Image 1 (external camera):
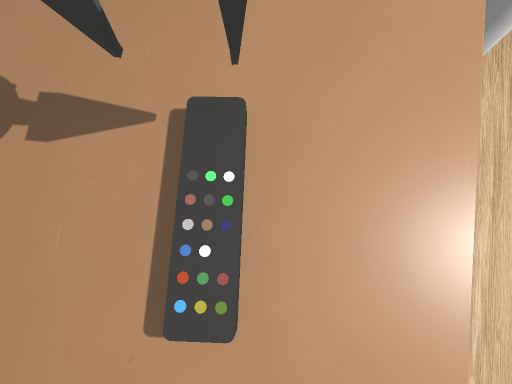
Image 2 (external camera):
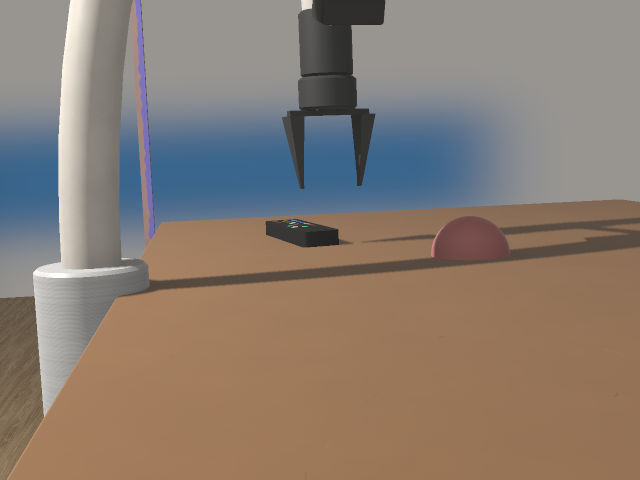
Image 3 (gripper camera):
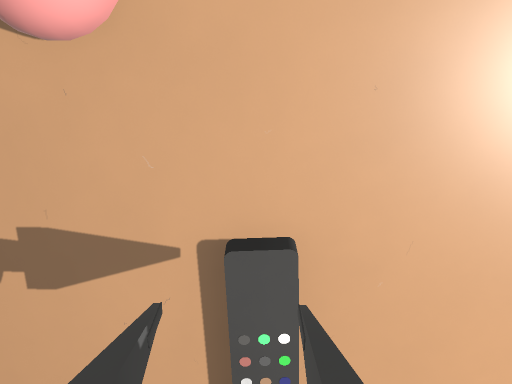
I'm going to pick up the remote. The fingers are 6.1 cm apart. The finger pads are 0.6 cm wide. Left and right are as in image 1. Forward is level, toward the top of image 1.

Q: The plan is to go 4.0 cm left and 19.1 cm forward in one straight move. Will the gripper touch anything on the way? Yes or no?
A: No
